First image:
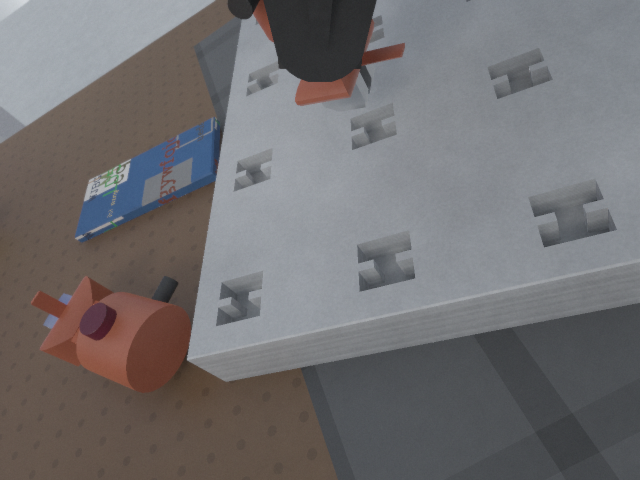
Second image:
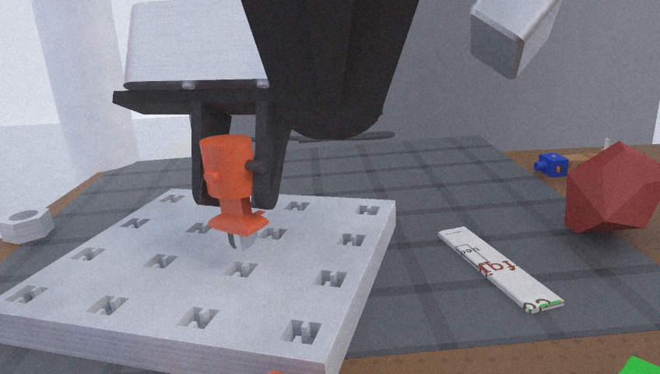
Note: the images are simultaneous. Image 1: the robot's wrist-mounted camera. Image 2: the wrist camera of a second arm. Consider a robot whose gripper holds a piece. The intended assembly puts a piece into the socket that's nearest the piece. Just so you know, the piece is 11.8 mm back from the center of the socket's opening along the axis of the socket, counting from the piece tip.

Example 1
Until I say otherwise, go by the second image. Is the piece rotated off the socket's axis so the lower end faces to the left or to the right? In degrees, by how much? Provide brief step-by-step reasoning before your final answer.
Lower end at (241, 246)
30 mm back along its center line: (231, 183)
If it were straight, that would be at (233, 183)
The difference has a component of 1.2 px to the left
At about 2.38 px/mm, that's 1.2 / 2.38 = 0.5 mm
Its tail end leans asin(0.5 / 30) = 1° that way, so its lower end points to the right
=> Right, 1°

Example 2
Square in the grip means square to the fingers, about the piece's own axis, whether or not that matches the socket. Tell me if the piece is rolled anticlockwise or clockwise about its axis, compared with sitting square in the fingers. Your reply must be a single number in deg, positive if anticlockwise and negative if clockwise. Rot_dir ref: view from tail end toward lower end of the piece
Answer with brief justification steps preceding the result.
Across its lower end, its midline runs from (236, 249) to (247, 243)
Square in the fingers, that would run from (238, 250) to (245, 242)
So it's rolled about 17° clockwise
=> -17

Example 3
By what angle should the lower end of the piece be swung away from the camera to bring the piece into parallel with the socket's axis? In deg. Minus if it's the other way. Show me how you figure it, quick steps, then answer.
Lower end at (241, 246)
30 mm back along its center line: (231, 183)
If it were straight, that would be at (233, 183)
The difference has a component of 0.2 px further from the camera
At about 0.76 px/mm, that's 0.2 / 0.76 = 0.3 mm
Its tail end leans asin(0.3 / 30) = 1° that way, so its lower end points nearer to the camera
=> +1

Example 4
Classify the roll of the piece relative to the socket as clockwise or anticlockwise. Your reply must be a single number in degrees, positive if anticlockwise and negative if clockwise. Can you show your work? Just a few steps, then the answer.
Across its lower end, its midline runs from (236, 249) to (247, 243)
Matched to the socket, that would run from (238, 250) to (245, 242)
So it's rolled about 17° clockwise
=> -17

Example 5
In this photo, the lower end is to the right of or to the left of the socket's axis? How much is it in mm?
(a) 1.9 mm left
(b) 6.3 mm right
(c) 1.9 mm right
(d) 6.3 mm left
c

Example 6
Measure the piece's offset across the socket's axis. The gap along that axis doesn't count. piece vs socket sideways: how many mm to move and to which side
1.9 mm, left

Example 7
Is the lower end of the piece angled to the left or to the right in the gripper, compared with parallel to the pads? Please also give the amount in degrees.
Right, 1°

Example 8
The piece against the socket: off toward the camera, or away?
toward the camera
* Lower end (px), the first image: (355, 99)
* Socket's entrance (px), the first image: (372, 126)
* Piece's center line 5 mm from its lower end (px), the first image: (347, 83)
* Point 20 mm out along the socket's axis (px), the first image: (341, 68)
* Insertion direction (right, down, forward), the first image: [0.44, 0.52, 0.73]
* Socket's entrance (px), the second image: (240, 269)
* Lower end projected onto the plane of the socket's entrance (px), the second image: (245, 269)
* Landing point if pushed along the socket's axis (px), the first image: (373, 131)
